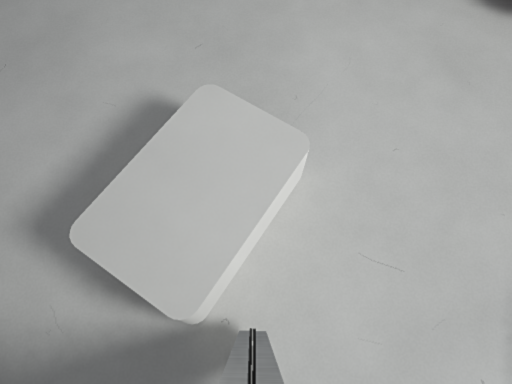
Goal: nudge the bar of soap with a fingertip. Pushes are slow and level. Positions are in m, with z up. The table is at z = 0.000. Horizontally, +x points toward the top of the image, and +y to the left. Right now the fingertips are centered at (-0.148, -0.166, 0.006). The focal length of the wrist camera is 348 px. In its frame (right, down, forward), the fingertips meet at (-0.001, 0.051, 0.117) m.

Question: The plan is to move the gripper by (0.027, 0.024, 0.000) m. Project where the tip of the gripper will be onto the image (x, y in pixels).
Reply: (188, 262)

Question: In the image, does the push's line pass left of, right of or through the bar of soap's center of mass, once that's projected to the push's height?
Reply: Left of it

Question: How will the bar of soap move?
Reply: It slides, and turns clockwise by about 20° (seen from above).
